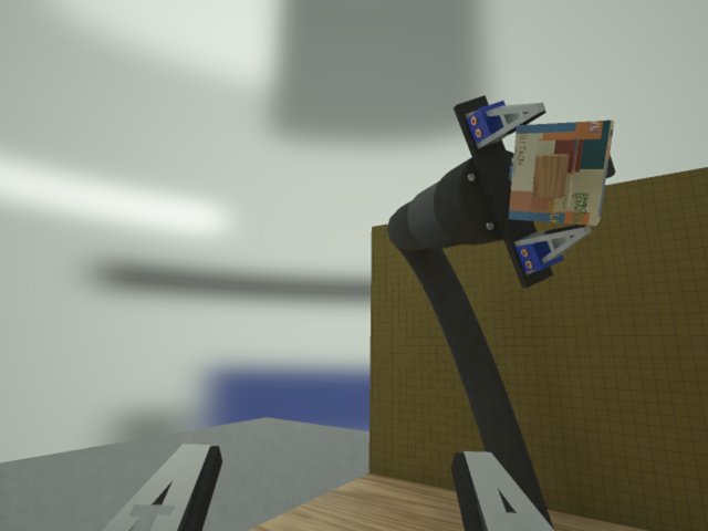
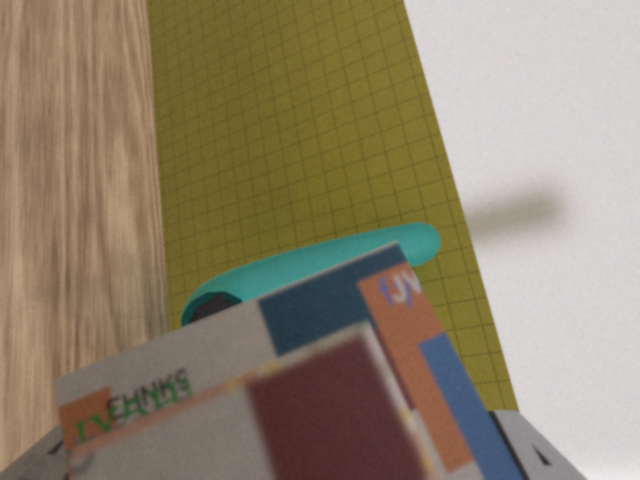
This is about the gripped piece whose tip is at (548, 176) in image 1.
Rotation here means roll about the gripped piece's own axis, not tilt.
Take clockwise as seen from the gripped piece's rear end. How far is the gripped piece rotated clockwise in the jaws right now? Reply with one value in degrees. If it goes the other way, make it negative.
-24.4

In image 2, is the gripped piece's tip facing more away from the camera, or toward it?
away
